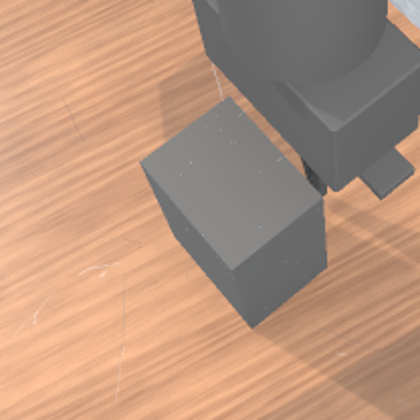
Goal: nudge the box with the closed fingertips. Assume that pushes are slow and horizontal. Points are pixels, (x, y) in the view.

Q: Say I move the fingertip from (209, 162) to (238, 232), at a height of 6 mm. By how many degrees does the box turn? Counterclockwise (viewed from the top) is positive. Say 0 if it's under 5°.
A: 0
